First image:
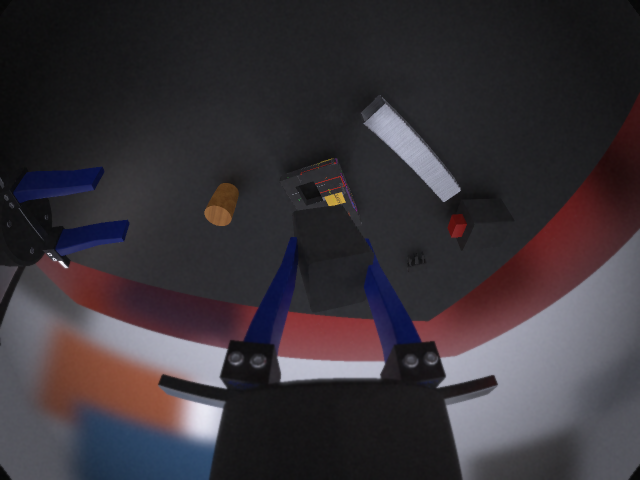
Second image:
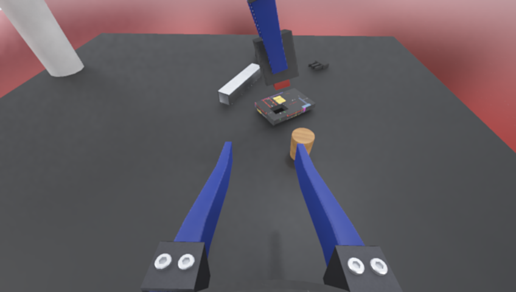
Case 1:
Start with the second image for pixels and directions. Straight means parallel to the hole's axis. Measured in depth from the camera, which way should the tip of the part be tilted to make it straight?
Away from the camera

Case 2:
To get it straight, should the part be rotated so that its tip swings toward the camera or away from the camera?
Away from the camera

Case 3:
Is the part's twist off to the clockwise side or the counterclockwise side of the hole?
clockwise

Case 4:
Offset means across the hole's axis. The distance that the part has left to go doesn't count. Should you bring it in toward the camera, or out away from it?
In toward the camera

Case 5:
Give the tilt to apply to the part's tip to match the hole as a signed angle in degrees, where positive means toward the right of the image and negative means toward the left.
-17°

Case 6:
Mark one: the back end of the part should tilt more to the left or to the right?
right
